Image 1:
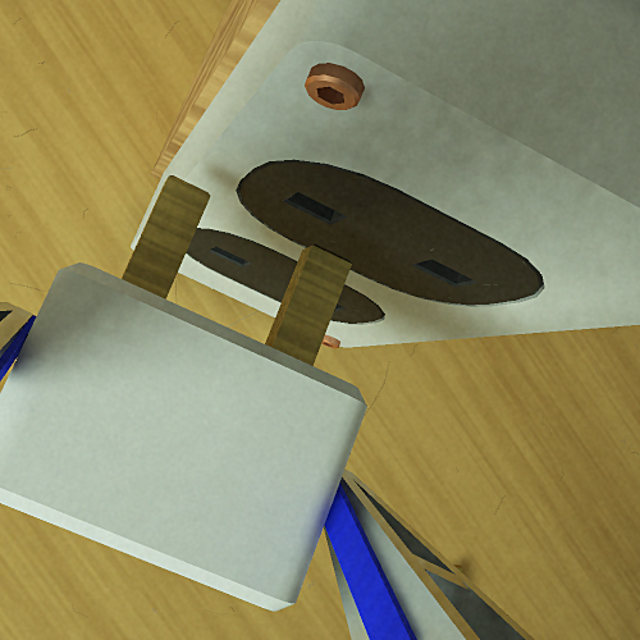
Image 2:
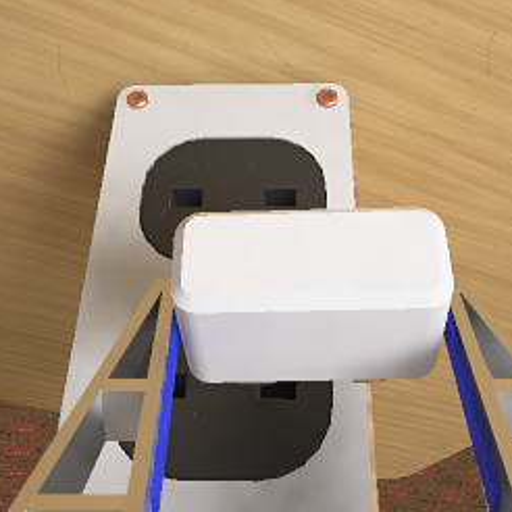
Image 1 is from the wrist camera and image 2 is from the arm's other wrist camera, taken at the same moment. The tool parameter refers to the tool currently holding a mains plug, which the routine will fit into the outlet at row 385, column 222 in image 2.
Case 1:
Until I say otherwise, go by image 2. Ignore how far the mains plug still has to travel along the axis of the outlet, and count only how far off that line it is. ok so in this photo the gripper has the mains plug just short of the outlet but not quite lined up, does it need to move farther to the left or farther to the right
farther to the left
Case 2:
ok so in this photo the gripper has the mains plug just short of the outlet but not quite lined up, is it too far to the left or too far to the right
too far to the right
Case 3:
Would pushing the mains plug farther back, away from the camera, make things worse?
No
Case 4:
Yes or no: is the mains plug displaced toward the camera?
Yes
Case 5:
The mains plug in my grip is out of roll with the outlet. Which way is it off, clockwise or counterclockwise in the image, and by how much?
Counterclockwise, by 1.5°.
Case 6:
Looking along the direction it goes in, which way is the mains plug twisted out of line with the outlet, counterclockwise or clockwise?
It's twisted 1.5° counterclockwise out of line.
